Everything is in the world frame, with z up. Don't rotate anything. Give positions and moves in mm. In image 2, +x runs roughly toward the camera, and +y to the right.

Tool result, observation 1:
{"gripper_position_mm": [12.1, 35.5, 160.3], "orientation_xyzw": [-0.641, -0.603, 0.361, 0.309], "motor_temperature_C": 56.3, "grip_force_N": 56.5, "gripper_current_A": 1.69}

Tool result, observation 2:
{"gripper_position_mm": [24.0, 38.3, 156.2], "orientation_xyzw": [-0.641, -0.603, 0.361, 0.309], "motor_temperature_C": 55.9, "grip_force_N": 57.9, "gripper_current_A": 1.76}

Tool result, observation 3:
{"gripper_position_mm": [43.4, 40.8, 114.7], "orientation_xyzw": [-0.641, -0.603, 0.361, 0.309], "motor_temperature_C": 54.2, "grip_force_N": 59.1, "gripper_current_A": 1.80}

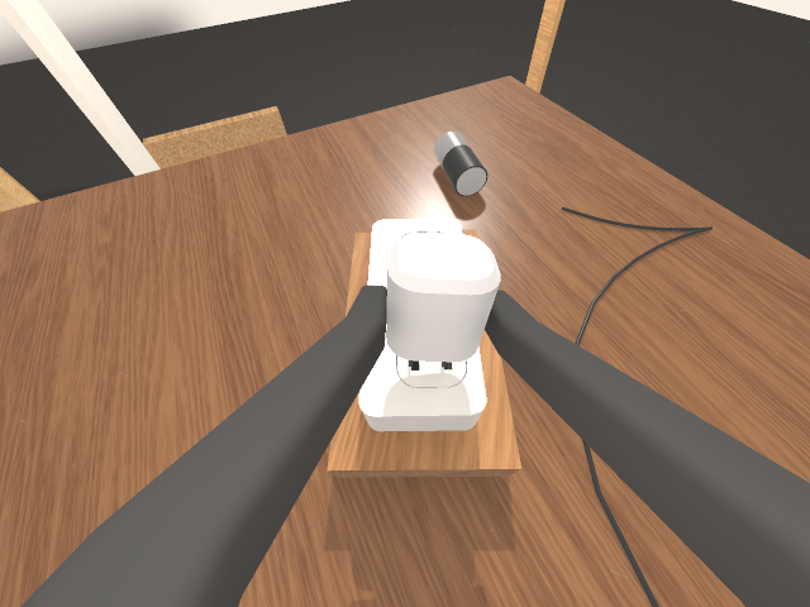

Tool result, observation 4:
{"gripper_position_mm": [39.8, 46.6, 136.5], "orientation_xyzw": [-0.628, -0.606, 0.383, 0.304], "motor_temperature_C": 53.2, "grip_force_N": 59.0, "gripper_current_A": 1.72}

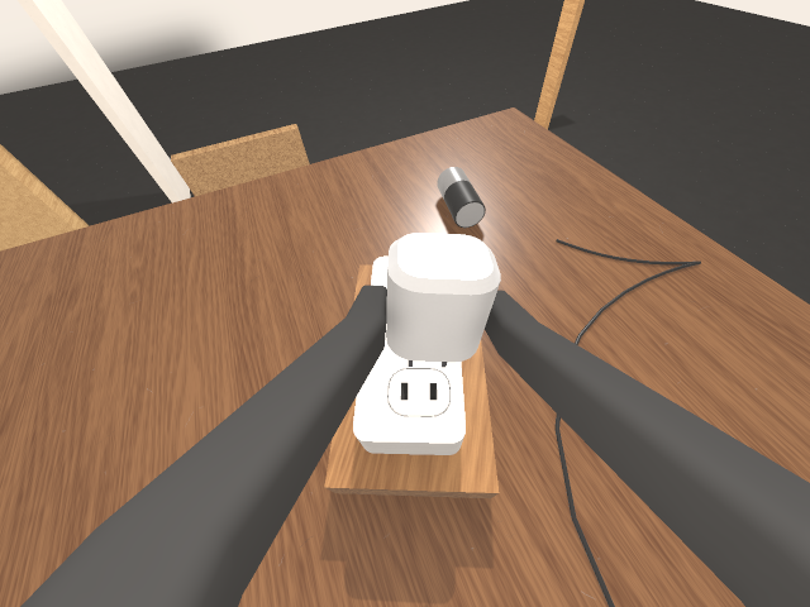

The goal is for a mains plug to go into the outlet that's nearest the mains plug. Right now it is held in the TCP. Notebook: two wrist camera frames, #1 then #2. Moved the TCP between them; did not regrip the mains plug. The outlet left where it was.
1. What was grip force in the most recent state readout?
59.0 N
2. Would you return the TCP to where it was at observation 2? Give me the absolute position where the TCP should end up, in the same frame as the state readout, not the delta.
[24.0, 38.3, 156.2]
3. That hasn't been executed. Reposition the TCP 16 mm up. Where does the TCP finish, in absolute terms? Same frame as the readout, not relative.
[39.8, 46.6, 152.5]
